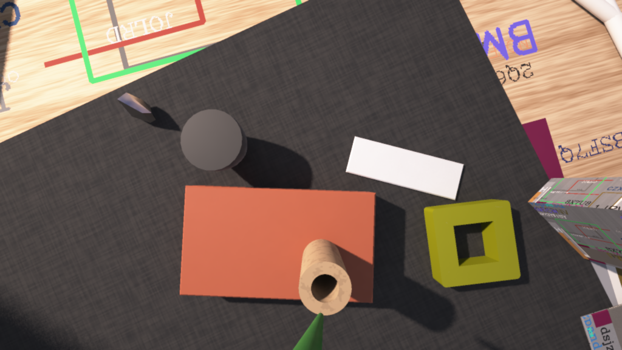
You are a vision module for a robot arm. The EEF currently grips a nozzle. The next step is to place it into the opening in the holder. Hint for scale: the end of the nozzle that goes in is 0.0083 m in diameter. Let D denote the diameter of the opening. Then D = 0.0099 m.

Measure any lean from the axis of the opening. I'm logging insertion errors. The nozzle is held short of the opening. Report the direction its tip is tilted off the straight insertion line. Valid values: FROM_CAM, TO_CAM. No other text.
FROM_CAM
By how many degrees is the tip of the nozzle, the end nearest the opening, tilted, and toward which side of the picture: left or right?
11.5° to the right
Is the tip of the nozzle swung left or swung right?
It's swung right.
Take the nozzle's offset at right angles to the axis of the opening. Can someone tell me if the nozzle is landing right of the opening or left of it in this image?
It's landing left of it.
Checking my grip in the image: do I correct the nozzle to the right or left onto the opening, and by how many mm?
Right, 2.1 mm
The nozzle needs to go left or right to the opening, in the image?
Right
